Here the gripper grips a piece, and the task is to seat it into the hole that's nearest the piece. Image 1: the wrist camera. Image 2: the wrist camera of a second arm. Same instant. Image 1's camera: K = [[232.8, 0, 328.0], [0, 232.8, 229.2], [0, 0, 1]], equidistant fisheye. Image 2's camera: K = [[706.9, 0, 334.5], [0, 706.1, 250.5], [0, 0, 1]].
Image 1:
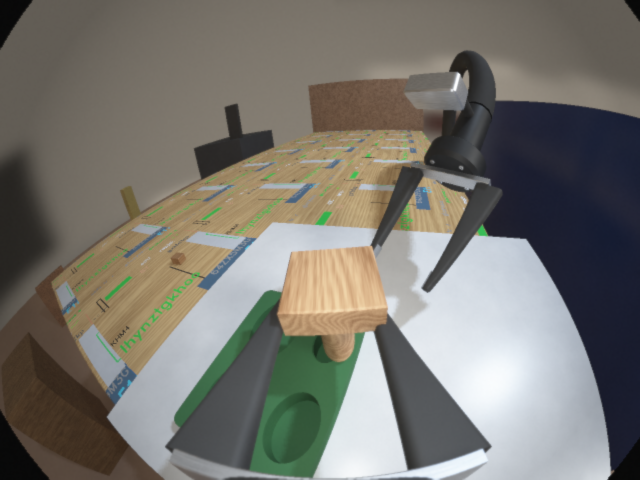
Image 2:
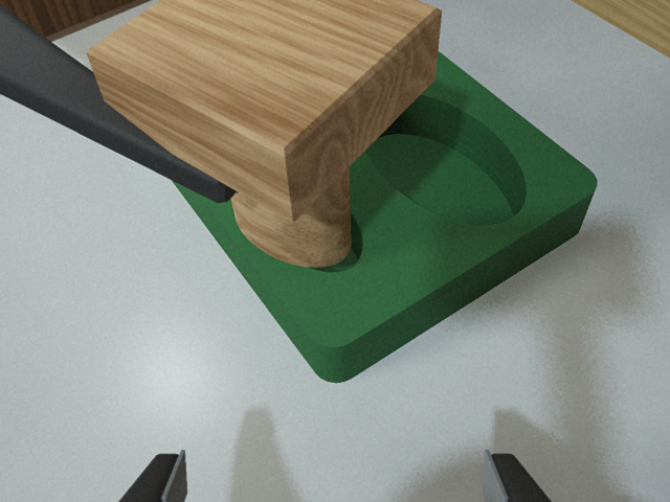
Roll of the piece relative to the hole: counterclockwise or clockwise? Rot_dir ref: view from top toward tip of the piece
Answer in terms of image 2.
counterclockwise
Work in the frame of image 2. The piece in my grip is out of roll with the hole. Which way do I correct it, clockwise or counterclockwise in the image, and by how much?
Clockwise, by 19.0°.
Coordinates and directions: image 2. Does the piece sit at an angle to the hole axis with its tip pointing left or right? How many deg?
0.0°
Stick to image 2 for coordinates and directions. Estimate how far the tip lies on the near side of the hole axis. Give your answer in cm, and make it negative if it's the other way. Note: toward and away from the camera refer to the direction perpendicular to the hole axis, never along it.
0.4
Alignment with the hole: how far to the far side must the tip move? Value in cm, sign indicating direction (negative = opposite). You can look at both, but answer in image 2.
0.4
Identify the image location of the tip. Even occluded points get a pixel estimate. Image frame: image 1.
(338, 340)
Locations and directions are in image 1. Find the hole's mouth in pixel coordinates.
(330, 341)
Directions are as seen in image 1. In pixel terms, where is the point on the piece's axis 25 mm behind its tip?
(336, 321)
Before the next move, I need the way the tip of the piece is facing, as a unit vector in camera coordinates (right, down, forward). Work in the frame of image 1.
[0.09, 0.87, 0.49]
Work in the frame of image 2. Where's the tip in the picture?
(291, 225)
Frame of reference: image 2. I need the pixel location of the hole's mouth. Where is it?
(312, 222)
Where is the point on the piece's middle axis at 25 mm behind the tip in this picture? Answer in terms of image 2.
(284, 166)
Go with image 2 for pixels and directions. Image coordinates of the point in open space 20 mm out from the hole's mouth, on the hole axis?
(308, 177)
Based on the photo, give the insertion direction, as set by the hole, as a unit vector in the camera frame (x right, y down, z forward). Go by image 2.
[0.03, 0.60, 0.80]
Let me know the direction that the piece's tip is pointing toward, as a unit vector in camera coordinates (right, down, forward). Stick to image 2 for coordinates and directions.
[0.03, 0.60, 0.80]
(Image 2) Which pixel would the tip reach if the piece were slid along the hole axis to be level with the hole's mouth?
(292, 234)
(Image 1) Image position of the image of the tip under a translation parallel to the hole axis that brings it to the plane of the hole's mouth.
(338, 342)
